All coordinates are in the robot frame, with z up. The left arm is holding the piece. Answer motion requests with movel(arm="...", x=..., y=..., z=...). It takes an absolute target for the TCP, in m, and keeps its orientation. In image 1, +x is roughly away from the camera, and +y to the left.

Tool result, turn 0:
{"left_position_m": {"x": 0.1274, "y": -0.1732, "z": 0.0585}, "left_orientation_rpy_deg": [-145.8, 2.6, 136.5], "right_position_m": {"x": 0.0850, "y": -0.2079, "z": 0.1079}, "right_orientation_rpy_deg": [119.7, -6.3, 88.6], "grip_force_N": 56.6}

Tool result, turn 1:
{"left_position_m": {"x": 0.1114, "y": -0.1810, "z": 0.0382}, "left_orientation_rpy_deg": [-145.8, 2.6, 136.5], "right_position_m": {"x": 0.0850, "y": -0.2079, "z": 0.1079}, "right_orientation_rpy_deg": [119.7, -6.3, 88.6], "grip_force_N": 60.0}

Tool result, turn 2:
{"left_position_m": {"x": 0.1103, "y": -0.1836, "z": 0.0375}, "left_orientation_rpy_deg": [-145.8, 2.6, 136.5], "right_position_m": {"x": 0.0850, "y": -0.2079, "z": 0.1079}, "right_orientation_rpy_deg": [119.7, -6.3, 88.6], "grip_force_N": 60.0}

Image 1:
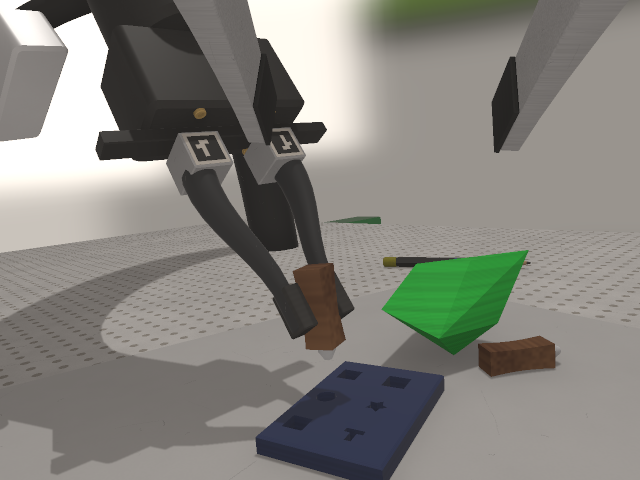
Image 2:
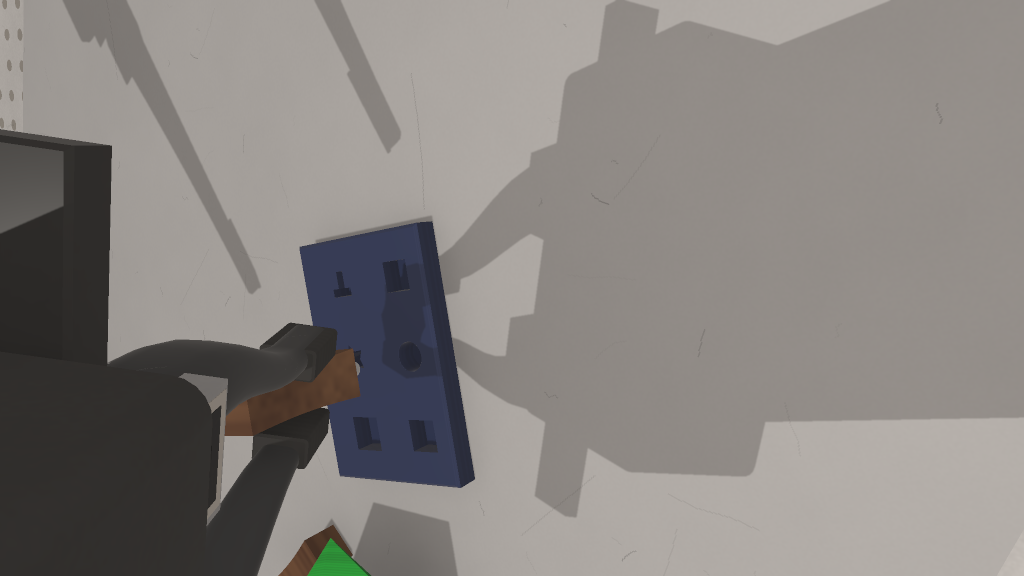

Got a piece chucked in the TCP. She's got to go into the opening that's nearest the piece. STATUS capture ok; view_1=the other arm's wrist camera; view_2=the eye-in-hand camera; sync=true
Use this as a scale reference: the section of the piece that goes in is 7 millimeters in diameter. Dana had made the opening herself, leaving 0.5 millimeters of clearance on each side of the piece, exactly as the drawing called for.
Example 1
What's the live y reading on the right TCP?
-0.2079 m

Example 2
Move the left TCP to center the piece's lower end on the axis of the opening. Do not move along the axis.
movel(arm="left", x=0.1122, y=-0.1814, z=0.0375)

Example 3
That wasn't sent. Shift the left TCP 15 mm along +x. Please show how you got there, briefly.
Now at {"x": 0.1103, "y": -0.1836, "z": 0.0375}
Move by {"x": 0.0150, "y": 0.0000, "z": 0.0000}
x: 0.1103 + 0.0150 = 0.1253
y: -0.1836 + 0.0000 = -0.1836
z: 0.0375 + 0.0000 = 0.0375
Answer: movel(arm="left", x=0.1253, y=-0.1836, z=0.0375)

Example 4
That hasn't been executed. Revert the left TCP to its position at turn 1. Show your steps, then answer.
Now at {"x": 0.1103, "y": -0.1836, "z": 0.0375}
Move by {"x": 0.0011, "y": 0.0026, "z": 0.0007}
x: 0.1103 + 0.0011 = 0.1114
y: -0.1836 + 0.0026 = -0.1810
z: 0.0375 + 0.0007 = 0.0382
Answer: movel(arm="left", x=0.1114, y=-0.1810, z=0.0382)
